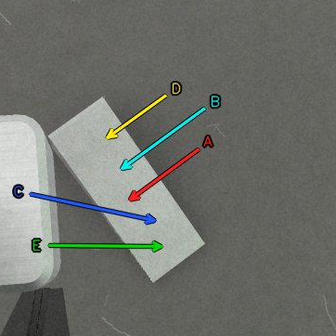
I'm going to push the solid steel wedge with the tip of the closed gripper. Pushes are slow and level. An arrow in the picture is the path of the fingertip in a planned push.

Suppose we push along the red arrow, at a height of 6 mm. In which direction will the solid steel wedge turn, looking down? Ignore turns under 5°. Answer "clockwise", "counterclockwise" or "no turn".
clockwise
